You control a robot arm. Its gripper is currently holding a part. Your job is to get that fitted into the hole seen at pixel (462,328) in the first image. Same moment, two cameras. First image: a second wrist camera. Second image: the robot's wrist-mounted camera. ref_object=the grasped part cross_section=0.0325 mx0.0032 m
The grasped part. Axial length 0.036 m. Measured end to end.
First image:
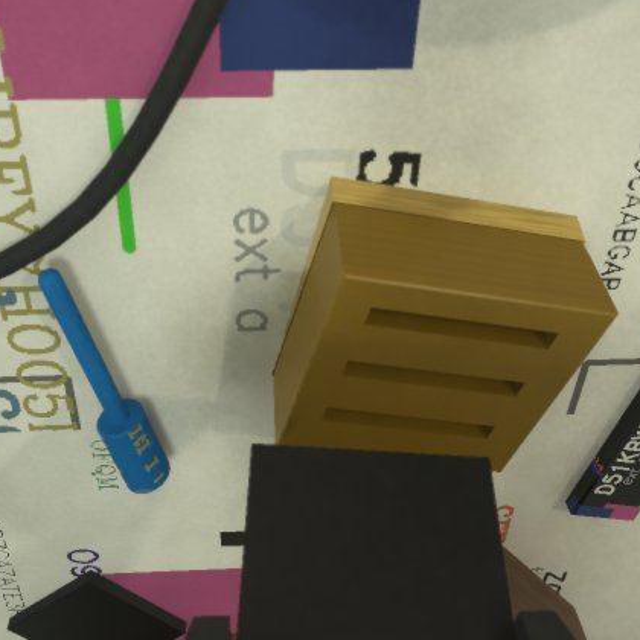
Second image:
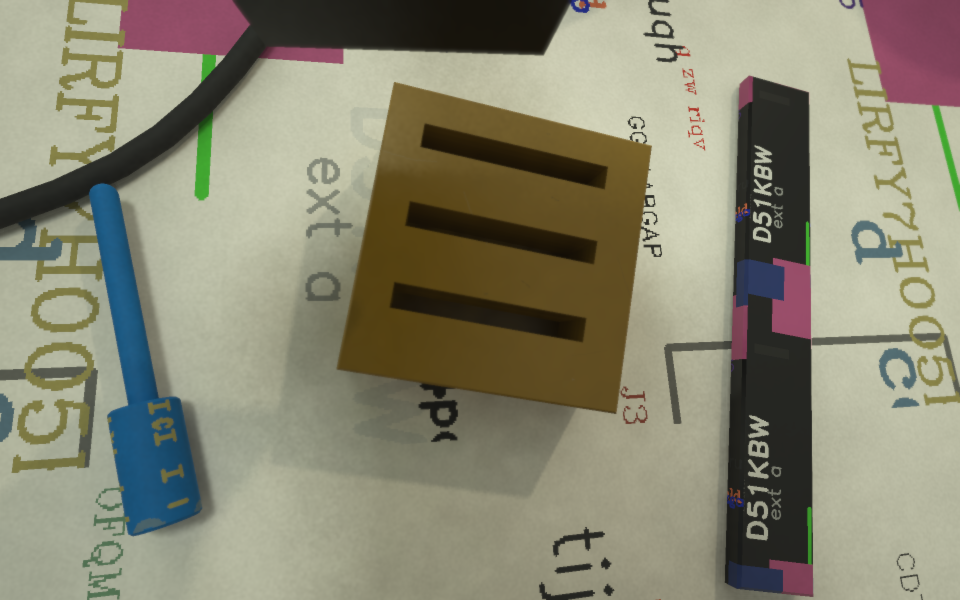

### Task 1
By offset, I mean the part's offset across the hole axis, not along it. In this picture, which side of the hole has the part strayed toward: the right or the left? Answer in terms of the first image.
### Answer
It has strayed toward the left.
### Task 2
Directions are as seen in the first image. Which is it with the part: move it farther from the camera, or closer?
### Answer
Move it farther from the camera, 8.9 mm.
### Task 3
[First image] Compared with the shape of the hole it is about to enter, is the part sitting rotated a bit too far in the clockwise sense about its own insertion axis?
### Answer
No
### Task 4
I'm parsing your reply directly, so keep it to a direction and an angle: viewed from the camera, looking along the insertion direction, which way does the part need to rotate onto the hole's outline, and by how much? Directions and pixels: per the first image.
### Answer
clockwise 11°
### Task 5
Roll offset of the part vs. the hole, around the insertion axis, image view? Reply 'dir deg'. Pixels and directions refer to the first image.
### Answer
ccw 11
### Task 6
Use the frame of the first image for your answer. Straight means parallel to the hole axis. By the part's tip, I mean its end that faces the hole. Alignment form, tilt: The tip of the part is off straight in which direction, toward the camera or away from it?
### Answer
The tip is off straight by 7° toward the camera.
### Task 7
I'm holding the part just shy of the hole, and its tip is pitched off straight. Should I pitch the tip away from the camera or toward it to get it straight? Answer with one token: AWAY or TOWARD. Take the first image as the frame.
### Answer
AWAY
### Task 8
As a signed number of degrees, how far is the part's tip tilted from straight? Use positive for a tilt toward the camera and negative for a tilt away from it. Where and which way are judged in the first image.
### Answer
+7°
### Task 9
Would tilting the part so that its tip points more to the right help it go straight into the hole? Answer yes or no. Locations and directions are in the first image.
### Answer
no
